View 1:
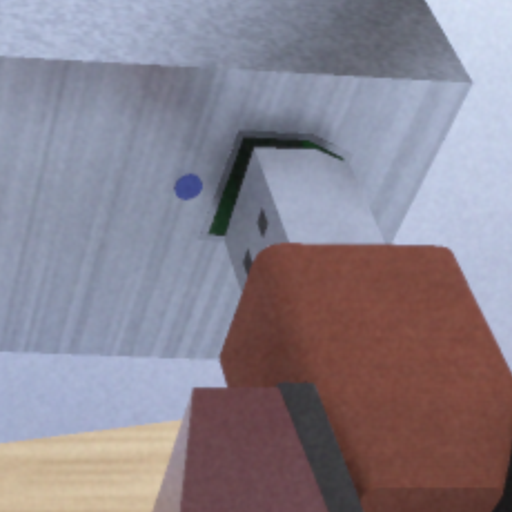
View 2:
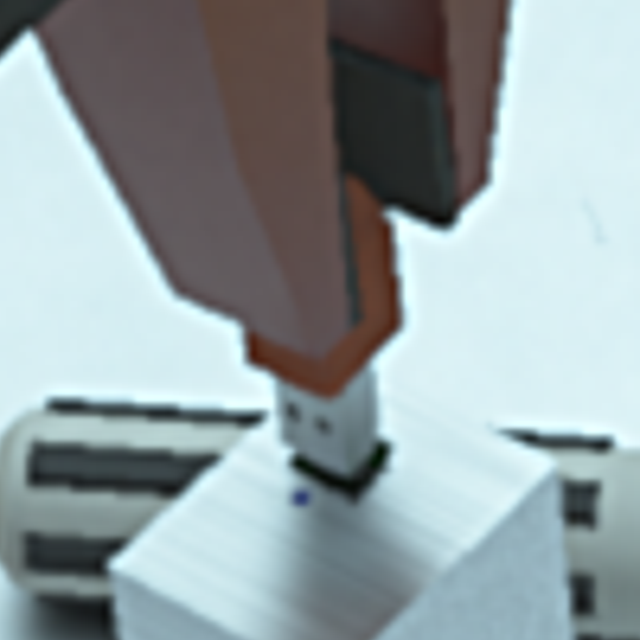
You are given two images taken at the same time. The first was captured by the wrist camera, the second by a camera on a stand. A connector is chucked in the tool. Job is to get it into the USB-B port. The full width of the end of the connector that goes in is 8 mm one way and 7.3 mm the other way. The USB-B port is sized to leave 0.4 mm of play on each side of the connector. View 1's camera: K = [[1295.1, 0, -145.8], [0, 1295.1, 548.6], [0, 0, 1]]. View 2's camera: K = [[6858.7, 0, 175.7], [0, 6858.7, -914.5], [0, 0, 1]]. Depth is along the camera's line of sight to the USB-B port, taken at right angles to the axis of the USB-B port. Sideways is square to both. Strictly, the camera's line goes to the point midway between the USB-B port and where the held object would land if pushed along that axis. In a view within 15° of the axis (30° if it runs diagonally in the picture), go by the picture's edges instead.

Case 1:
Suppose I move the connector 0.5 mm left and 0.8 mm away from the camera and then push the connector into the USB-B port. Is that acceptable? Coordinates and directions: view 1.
Not yet. Roll the connector 2.3° clockwise, as seen from its rear end. Then make that move, and slide it straight in.
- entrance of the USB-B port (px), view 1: [276, 189]
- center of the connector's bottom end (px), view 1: [287, 194]
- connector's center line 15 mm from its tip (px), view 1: [341, 335]
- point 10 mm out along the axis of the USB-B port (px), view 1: [310, 278]
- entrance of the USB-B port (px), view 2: [345, 456]
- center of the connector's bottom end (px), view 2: [336, 439]
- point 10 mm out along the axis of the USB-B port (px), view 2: [336, 379]
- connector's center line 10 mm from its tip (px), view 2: [327, 362]
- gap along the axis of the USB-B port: 1.7 mm
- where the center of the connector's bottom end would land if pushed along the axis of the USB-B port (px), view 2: [337, 452]
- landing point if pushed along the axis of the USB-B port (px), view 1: [281, 179]
